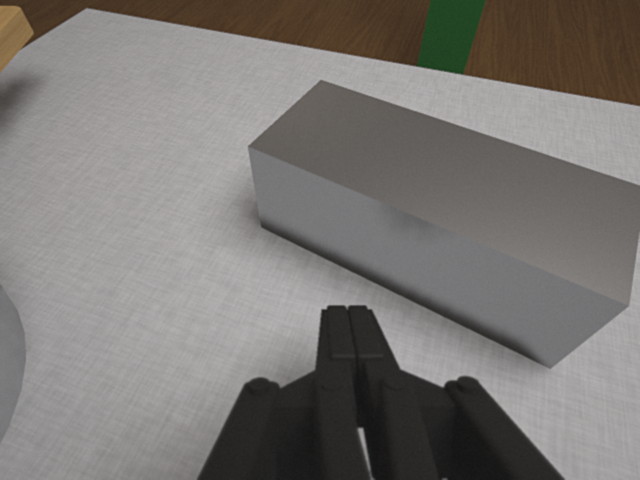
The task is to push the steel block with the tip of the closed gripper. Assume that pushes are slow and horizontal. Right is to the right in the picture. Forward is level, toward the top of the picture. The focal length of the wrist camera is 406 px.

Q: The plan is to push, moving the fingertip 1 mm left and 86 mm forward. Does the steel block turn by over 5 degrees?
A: Yes.

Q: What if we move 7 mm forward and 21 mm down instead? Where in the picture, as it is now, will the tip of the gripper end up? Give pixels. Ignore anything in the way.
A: (342, 341)

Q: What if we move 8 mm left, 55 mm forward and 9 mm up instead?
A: (321, 194)

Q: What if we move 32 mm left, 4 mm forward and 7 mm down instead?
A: (252, 331)

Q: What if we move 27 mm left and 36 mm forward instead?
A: (272, 246)
